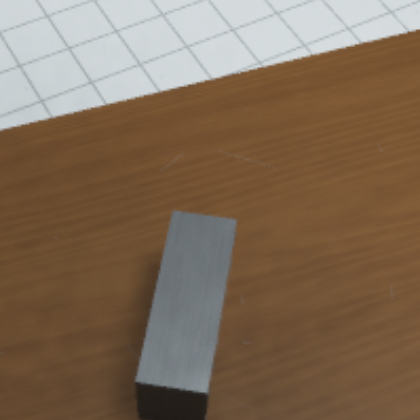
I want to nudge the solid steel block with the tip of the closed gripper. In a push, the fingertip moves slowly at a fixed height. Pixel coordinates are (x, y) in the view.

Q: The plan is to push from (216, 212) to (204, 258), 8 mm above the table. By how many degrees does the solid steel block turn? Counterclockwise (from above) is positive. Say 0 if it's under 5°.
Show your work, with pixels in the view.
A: In the view, it goes mostly down.
The center of mass is at (188, 318). Projected to the push's height, it's at (187, 328).
The push's line passes through the center of mass.
Pushing down, through the center of mass, slides it with almost no turn.
Answer: 0
